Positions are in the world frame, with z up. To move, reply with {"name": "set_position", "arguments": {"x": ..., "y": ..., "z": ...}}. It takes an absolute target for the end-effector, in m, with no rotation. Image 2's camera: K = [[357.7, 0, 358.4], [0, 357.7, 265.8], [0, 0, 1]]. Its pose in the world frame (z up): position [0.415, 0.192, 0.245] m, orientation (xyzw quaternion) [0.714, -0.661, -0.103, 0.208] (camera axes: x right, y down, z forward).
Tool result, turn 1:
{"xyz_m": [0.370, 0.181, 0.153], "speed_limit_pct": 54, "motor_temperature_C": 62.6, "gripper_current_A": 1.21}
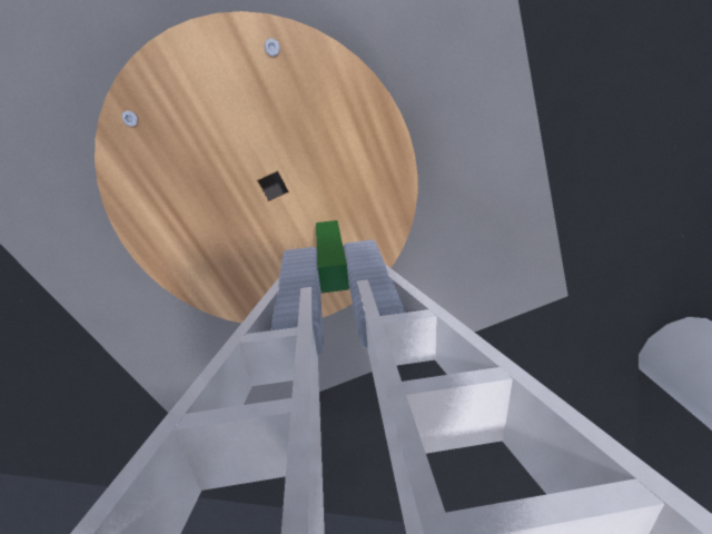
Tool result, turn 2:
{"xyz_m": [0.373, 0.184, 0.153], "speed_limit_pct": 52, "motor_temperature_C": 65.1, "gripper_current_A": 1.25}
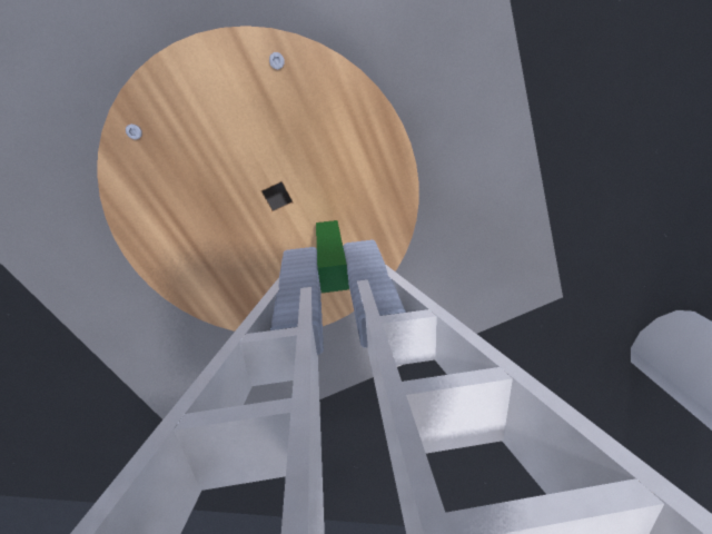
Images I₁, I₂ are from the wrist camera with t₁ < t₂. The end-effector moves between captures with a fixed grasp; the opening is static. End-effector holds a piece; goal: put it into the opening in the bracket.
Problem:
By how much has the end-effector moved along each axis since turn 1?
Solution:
[0.003, 0.003, 0.000]
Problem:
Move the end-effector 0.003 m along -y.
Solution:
{"name": "set_position", "arguments": {"x": 0.373, "y": 0.181, "z": 0.153}}
